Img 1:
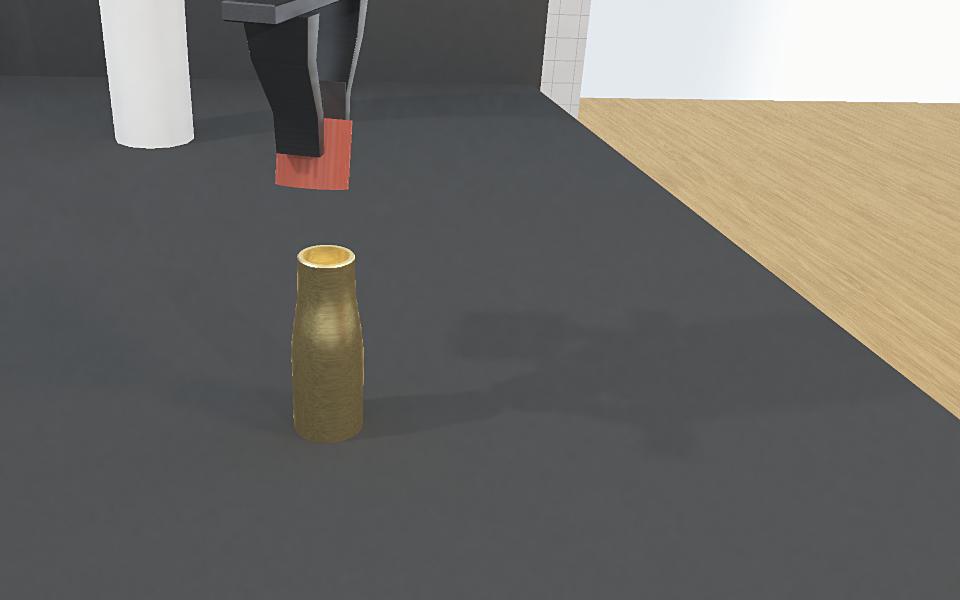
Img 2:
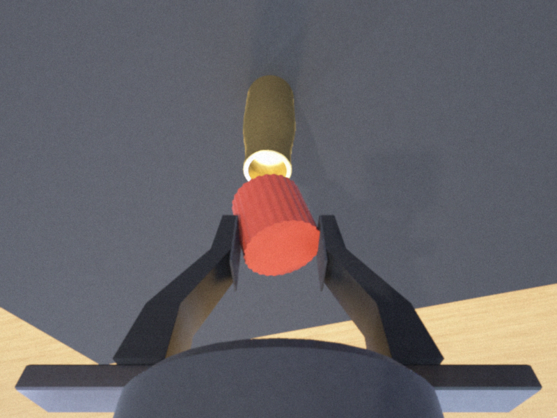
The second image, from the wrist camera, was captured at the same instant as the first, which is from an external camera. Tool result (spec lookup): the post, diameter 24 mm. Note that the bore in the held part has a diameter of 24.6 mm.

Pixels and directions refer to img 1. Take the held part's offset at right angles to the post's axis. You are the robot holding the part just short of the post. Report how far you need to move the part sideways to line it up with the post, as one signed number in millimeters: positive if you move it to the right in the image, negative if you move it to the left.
+5 mm

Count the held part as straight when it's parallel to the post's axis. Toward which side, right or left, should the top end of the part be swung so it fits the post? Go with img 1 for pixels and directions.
left

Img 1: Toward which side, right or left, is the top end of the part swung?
right

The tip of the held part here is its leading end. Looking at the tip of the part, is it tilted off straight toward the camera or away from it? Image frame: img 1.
Toward

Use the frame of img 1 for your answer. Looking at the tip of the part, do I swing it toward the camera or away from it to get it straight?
Away

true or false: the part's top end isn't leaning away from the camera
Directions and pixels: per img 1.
false

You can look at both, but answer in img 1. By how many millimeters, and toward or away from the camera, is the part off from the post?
2 mm away from the camera.
